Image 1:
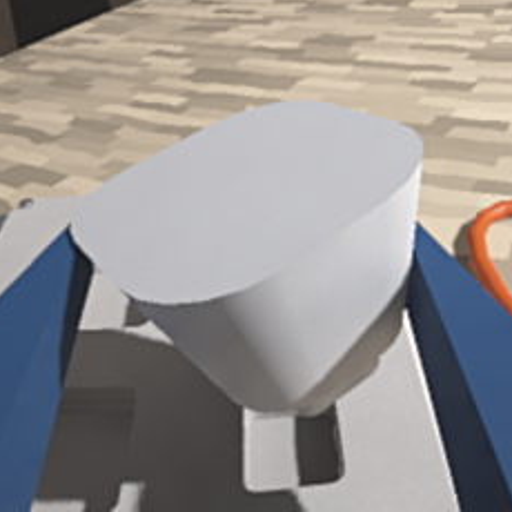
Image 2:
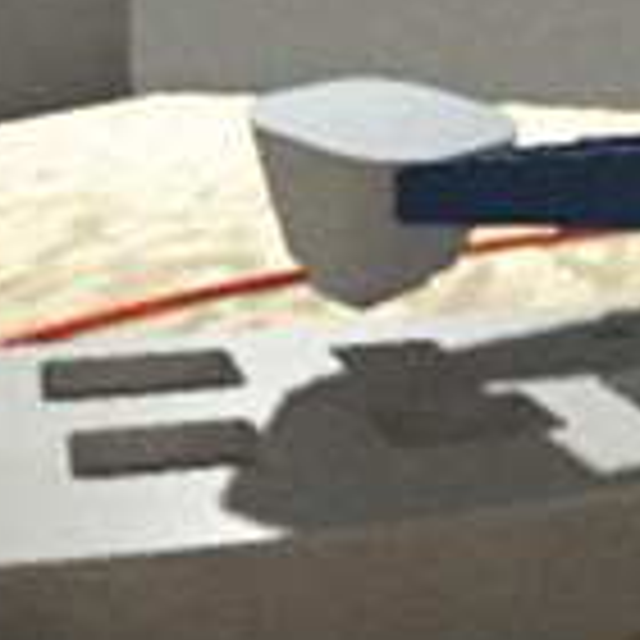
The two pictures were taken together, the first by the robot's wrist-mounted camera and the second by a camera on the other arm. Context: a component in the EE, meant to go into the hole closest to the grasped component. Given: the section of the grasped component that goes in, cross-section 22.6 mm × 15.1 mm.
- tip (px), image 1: [307, 364]
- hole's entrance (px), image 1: [289, 435]
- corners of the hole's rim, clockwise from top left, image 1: [243, 395], [329, 386], [341, 479], [242, 489]
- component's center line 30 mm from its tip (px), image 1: [249, 216]
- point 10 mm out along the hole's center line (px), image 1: [283, 393]
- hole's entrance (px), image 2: [392, 353]
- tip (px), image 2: [370, 286]
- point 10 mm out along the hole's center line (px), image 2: [393, 305]
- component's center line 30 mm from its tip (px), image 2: [382, 143]
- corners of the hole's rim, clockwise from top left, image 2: [327, 346], [432, 338], [459, 359], [348, 369]
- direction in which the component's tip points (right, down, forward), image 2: [-0.10, 0.91, 0.40]
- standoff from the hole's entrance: 13 mm
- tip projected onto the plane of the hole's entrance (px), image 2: [370, 348]
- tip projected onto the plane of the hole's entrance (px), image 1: [313, 419]

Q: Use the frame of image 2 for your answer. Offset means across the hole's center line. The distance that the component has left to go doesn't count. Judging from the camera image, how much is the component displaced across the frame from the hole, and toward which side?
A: 5 mm toward the left

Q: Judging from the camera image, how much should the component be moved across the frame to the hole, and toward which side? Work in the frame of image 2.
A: 5 mm toward the right

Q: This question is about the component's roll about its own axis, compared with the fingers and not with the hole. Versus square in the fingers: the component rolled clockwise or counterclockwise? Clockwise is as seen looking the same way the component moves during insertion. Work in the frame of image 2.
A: counterclockwise

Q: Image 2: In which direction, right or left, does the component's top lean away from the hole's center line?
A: right

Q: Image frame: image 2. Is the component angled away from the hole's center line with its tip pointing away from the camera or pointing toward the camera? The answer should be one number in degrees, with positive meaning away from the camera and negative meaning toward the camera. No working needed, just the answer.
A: 11

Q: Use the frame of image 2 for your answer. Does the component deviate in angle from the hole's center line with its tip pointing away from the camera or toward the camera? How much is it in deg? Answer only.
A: away, 11°

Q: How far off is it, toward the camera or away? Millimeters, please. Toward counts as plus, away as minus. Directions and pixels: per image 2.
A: -3 mm

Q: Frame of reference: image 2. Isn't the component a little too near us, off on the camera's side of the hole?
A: No

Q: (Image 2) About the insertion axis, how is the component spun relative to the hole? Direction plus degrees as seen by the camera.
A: CCW 31°
